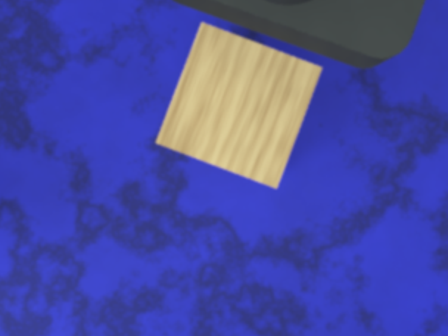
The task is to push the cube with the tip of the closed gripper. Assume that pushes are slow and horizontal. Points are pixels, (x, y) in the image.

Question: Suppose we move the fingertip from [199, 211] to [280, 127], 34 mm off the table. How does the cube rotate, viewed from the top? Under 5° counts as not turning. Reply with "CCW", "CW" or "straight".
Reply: CCW
